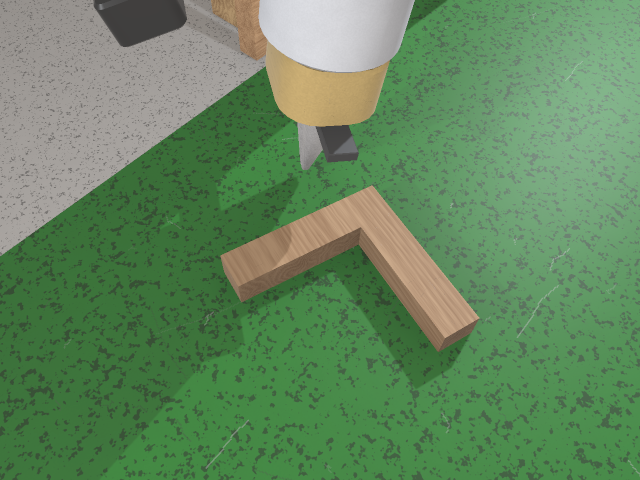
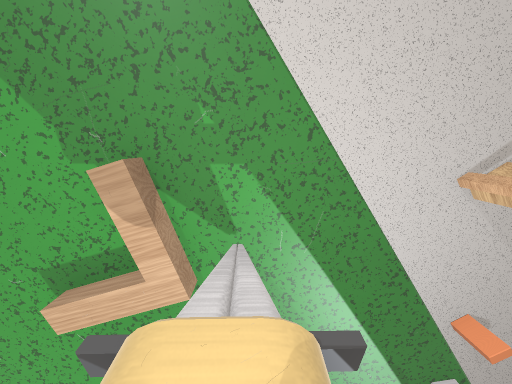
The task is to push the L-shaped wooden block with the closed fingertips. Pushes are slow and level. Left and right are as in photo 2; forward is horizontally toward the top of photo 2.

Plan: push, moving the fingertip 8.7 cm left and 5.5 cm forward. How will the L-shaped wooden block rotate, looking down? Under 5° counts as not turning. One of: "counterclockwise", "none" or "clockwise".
counterclockwise

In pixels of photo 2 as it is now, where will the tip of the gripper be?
[95, 168]

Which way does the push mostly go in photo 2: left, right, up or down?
left

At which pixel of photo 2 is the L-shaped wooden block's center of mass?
[132, 264]

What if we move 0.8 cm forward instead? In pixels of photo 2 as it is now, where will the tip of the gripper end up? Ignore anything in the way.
[237, 235]

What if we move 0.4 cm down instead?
[238, 243]

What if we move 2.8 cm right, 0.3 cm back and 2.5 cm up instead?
[282, 273]
